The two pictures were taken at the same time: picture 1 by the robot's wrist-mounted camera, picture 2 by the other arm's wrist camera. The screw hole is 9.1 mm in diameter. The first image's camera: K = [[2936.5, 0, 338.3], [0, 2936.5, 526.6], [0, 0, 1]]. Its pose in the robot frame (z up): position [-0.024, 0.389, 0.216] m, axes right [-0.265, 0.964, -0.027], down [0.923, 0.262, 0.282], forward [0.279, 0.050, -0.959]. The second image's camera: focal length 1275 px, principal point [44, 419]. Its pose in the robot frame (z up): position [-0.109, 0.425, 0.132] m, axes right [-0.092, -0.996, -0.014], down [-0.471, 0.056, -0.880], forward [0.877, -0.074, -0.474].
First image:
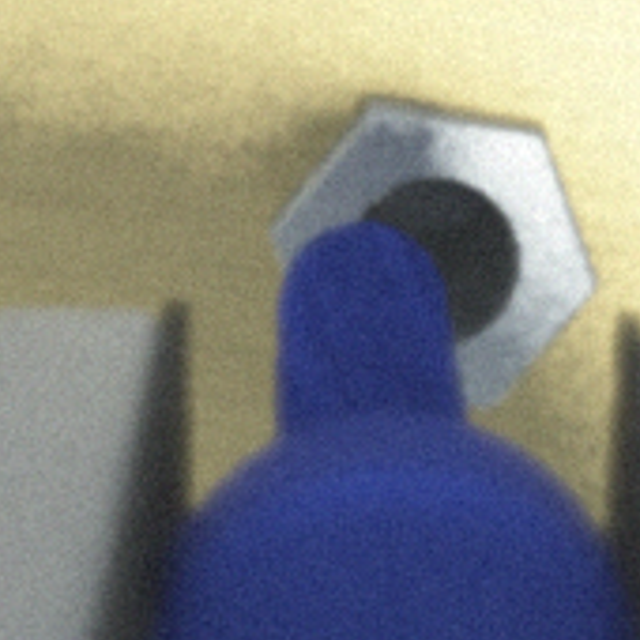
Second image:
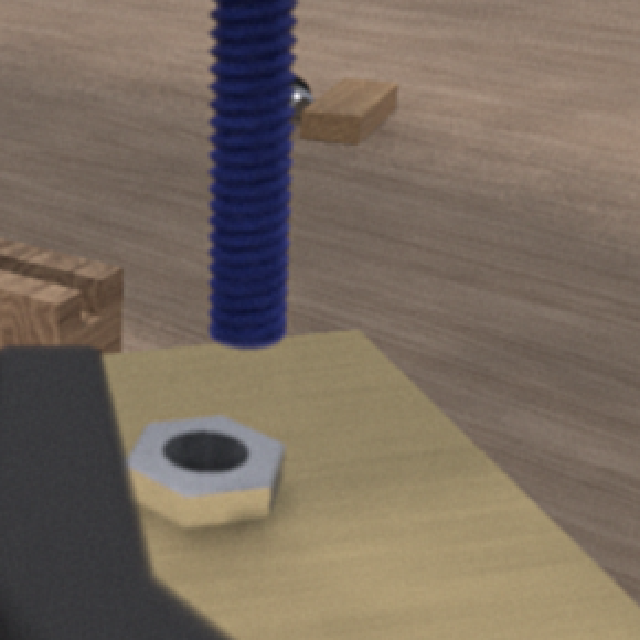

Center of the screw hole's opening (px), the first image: [434, 262]
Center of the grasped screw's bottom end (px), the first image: [360, 299]
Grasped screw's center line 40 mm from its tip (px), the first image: [382, 559]
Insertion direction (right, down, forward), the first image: [0.03, -0.28, 0.96]
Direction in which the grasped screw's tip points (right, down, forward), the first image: [-0.01, -0.30, 0.95]
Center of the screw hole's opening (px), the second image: [205, 451]
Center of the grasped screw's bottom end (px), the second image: [247, 334]
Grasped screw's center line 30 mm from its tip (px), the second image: [253, 28]
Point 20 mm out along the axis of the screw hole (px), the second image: [215, 273]
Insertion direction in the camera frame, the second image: [0.01, 0.88, 0.47]
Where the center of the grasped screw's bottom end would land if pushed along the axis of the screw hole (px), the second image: [239, 448]
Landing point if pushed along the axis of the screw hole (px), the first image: [365, 247]
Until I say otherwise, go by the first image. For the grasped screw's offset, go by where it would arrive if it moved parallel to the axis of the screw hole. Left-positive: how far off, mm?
3.6 mm
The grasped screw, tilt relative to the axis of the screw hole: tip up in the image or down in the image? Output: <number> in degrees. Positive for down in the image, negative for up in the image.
-1
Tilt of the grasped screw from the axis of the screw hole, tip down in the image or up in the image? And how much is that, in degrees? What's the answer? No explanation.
Up, 1 degree
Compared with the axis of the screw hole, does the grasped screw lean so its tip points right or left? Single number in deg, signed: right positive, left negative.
-2
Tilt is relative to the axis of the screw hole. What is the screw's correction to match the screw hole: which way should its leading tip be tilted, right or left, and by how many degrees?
Right, 2 degrees
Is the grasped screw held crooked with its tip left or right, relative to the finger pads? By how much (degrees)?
Left, 2 degrees
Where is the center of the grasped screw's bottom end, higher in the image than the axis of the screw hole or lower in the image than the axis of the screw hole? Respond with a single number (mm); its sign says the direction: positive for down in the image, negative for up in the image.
-0.8
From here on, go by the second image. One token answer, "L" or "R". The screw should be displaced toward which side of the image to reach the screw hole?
L
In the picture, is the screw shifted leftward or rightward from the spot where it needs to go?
It's shifted rightward.
